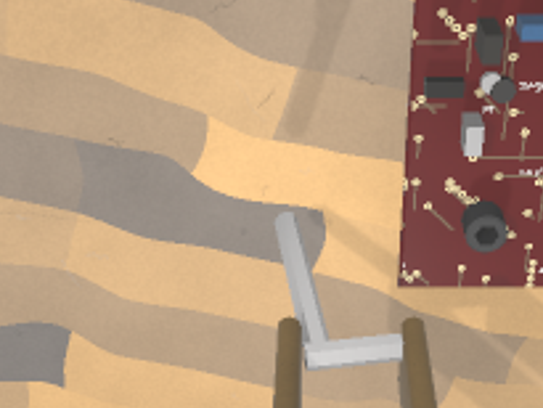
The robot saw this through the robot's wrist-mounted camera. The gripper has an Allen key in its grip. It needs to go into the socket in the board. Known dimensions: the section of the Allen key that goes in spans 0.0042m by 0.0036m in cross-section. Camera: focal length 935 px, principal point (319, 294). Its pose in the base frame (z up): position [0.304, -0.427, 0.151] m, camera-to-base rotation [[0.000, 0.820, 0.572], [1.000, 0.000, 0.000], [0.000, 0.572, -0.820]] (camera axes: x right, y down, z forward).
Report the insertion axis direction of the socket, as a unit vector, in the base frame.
[0.00, 0.00, -1.00]
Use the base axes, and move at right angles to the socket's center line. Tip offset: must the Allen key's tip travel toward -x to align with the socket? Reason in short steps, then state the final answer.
Move to the right ≈ 34.7 mm, along [-0.14, 0.99, 0.00]
Move away from the viewer ≈ 10.1 mm, along [0.99, 0.14, 0.00]
x: 34.7 × -0.14 + 10.1 × 0.99 = 5.1 mm
So: no
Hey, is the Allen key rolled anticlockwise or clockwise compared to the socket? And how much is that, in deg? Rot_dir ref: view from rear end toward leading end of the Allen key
Can't tell exactly from this view: somewhere between 15° clockwise and 17° anticlockwise. I'd look again from closer, or from another side.
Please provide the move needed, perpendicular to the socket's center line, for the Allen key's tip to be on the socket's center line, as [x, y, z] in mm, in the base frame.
[5.1, 35.8, 0.0]
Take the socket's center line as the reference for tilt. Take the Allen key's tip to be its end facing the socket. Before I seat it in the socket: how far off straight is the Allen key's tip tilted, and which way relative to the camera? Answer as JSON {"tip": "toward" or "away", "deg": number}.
{"tip": "toward", "deg": 6}
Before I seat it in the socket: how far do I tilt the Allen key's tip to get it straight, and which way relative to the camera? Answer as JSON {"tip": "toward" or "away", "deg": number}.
{"tip": "away", "deg": 6}
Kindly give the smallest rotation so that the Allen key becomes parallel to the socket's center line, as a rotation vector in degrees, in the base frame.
[10, -4, 0]
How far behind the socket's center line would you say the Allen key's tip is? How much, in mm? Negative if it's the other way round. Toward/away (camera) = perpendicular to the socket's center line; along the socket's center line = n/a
-10.1
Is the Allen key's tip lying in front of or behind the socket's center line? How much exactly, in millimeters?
in front, 10.1 mm
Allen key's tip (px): (285, 220)
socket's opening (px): (487, 235)
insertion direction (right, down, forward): [0.00, -0.57, 0.82]
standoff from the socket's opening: 3.3 mm
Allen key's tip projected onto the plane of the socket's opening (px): (286, 210)
